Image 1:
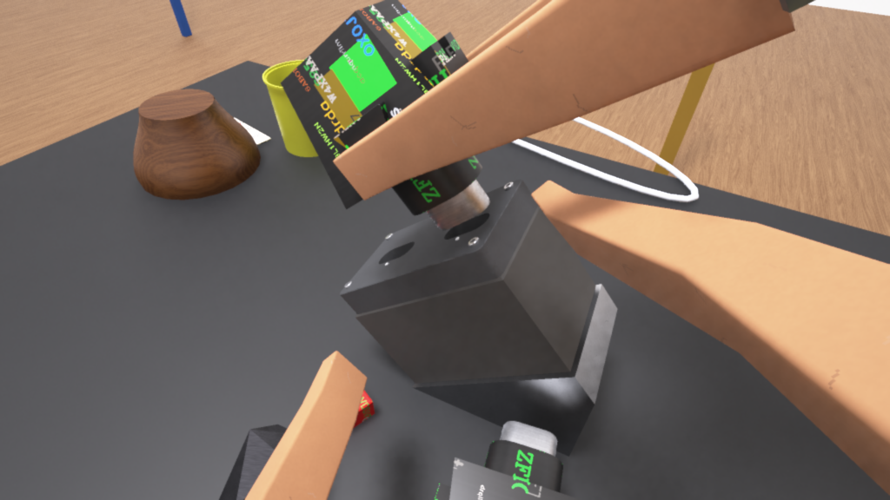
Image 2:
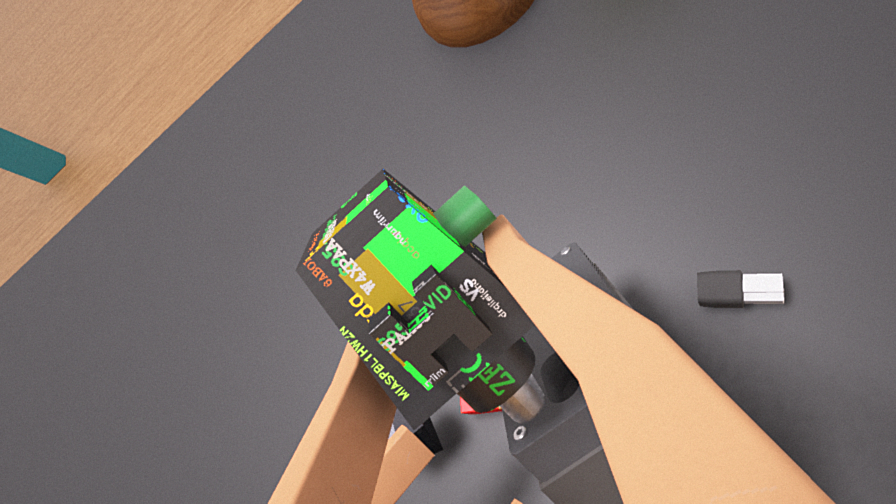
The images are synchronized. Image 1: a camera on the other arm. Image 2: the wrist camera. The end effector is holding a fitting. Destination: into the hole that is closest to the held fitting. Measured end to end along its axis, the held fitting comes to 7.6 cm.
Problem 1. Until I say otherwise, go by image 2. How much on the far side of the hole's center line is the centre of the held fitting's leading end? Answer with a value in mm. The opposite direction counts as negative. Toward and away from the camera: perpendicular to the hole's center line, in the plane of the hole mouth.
-8.1
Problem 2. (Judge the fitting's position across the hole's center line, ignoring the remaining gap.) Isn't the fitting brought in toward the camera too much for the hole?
Yes
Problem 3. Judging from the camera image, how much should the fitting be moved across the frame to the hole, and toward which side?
12.4 mm toward the right
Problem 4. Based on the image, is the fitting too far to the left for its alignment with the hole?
Yes
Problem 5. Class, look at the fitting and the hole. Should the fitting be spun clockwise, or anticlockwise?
clockwise
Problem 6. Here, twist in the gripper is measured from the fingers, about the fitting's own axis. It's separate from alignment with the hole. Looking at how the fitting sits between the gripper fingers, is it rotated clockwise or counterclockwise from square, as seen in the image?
Counterclockwise
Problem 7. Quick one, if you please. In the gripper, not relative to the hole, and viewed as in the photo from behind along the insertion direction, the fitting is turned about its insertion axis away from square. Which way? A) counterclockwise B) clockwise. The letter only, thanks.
A
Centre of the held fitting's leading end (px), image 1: (464, 215)
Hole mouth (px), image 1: (466, 226)
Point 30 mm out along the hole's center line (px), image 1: (424, 169)
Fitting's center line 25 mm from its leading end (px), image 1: (427, 163)
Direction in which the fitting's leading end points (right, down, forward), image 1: [0.57, 0.75, 0.33]
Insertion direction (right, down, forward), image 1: [0.57, 0.75, 0.33]
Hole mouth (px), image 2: (559, 375)
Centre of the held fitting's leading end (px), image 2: (523, 396)
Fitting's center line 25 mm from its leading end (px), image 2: (469, 340)
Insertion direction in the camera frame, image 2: [0.66, 0.71, 0.27]
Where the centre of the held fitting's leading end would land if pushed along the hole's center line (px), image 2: (541, 414)
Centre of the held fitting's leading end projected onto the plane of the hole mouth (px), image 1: (477, 233)
